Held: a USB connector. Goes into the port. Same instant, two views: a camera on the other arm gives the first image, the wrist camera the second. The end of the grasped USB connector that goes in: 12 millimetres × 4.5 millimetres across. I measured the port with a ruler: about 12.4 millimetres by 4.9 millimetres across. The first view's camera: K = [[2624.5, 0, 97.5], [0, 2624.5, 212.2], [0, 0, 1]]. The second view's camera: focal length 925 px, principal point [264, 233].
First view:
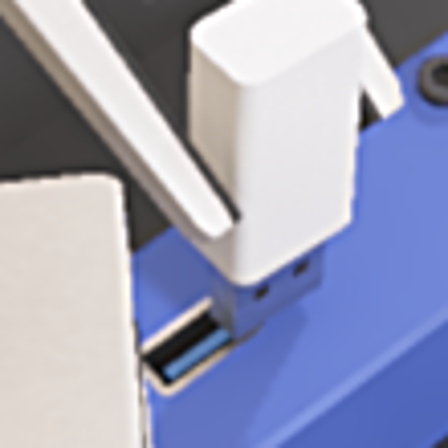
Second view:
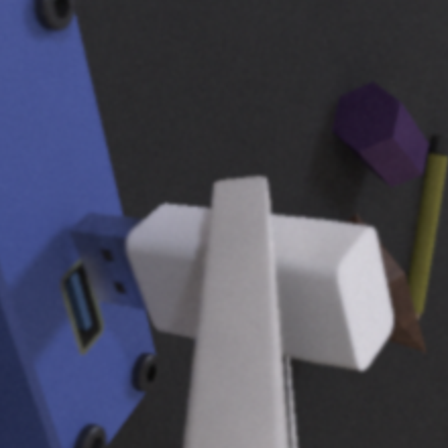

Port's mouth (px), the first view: [198, 339]
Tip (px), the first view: [266, 300]
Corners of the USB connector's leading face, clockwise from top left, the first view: [208, 314], [296, 259], [323, 285], [235, 341]
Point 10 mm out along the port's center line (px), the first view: [195, 296]
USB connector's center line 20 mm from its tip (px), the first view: [271, 177]
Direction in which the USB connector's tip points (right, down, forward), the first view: [0.02, 0.64, 0.77]
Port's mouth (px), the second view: [82, 306]
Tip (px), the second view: [92, 257]
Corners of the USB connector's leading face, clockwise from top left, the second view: [67, 229], [89, 211], [116, 283], [96, 302]
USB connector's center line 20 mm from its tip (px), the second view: [209, 275]
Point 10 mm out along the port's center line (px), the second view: [143, 319]
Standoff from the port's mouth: 2 mm
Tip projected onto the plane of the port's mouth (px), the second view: [78, 254]
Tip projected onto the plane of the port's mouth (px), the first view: [266, 310]
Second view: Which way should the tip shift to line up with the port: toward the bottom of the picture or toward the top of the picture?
Down
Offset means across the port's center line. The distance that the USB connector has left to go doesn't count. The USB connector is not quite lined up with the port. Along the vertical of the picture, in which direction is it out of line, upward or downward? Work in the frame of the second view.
Upward
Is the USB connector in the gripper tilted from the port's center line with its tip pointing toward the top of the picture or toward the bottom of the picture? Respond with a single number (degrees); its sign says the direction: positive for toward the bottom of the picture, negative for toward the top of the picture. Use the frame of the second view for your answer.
1
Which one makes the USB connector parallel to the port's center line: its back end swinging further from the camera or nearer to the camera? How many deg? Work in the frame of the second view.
10 degrees further
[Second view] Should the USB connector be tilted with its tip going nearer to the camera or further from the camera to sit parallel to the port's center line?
Nearer
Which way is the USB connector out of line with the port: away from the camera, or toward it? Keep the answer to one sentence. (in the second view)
It is out of line toward the camera.
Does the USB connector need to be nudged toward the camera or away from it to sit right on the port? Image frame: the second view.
Away from it
